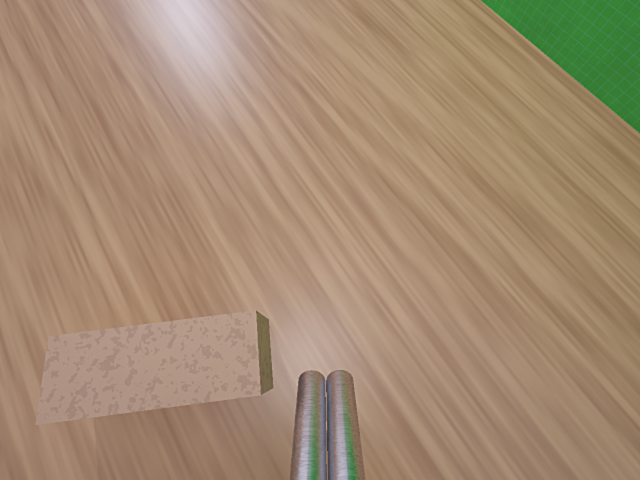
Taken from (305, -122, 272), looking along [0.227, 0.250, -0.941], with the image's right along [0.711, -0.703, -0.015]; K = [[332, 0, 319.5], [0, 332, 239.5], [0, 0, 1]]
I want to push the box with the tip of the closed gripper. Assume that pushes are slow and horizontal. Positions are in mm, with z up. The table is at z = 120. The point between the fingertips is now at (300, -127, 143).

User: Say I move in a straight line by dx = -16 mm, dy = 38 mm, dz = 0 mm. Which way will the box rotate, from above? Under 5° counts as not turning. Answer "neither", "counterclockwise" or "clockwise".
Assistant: counterclockwise

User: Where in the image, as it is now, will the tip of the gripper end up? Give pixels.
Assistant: (225, 337)

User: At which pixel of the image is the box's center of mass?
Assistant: (169, 364)

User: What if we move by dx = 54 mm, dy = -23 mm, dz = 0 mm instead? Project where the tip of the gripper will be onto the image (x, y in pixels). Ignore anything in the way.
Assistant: (469, 319)

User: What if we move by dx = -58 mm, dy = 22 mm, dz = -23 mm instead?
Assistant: (185, 446)
